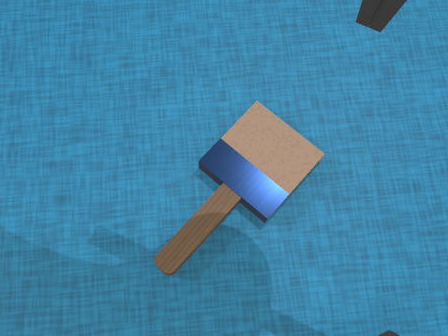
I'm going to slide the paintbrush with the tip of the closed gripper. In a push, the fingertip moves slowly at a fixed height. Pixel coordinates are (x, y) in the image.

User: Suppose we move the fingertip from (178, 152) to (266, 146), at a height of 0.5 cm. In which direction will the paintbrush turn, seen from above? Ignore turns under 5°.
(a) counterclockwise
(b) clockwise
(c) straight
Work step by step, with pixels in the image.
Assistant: In the image, it goes mostly right.
The center of mass is at (242, 181).
The push's line passes above the center of mass.
Pushing right, above the center of mass, turns it clockwise.
Answer: b
